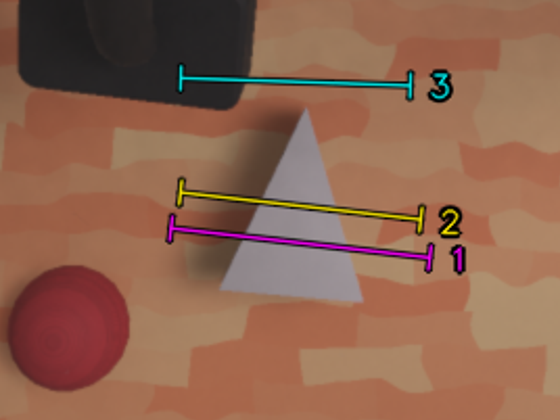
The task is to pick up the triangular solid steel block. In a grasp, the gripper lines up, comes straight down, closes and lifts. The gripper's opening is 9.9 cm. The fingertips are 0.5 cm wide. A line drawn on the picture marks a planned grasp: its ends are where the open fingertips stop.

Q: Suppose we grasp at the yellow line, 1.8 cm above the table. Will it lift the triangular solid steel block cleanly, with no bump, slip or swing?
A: Yes.
